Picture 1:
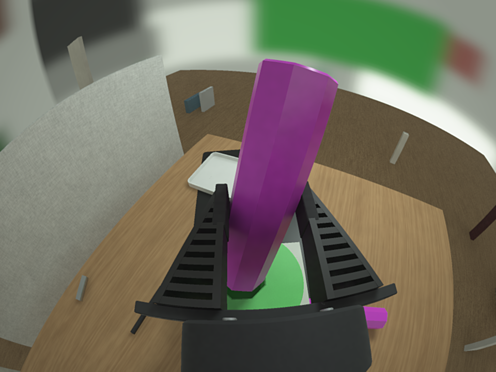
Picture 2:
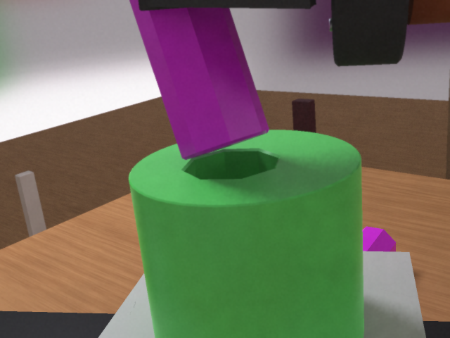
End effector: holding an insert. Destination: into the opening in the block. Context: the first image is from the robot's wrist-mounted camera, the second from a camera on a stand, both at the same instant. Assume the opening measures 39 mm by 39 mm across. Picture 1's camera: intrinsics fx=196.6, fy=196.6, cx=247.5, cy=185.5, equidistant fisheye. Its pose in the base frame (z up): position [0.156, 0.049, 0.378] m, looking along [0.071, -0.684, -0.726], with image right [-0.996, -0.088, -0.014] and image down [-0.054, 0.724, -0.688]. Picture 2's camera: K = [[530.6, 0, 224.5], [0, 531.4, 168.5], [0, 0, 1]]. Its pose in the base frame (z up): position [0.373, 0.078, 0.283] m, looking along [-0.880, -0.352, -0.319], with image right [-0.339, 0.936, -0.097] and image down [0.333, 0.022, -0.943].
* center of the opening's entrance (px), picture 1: [241, 276]
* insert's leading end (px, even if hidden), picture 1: [240, 272]
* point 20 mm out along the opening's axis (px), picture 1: [240, 269]
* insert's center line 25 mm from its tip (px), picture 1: [246, 253]
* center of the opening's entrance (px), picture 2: [231, 162]
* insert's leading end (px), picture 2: [226, 146]
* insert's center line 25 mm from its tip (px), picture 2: [208, 91]
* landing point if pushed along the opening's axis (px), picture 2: [228, 162]
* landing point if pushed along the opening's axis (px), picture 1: [241, 275]
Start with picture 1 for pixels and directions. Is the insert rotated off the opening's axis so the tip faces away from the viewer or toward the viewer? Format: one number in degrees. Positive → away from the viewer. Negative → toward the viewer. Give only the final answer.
-15
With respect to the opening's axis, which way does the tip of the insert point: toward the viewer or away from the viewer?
toward
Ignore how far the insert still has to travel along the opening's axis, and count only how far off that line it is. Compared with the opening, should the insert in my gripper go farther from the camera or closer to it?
It should go closer to the camera.
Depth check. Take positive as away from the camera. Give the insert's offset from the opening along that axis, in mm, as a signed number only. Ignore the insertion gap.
+1.3
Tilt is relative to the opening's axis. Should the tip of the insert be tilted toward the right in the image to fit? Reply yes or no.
yes
